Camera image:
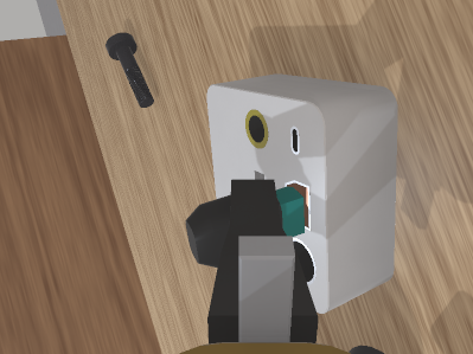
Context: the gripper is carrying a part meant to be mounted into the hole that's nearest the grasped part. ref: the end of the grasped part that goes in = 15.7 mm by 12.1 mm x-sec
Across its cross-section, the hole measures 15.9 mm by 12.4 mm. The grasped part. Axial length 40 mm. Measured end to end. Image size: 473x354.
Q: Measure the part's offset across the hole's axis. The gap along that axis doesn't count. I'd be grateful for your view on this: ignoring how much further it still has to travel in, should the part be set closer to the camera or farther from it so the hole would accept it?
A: farther
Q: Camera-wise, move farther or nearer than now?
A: Farther
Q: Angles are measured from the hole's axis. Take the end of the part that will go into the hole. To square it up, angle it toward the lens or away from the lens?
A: Away from the lens
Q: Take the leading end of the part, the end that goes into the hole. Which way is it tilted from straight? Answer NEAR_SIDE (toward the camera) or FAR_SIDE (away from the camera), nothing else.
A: NEAR_SIDE
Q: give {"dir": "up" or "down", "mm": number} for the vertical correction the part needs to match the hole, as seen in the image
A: {"dir": "up", "mm": 0.9}
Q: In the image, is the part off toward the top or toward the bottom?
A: Bottom
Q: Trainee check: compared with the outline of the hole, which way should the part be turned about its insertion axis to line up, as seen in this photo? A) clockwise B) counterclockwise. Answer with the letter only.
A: B
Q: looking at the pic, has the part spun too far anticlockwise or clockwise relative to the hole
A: clockwise
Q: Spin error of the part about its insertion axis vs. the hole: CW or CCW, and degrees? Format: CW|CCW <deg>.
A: CW 10
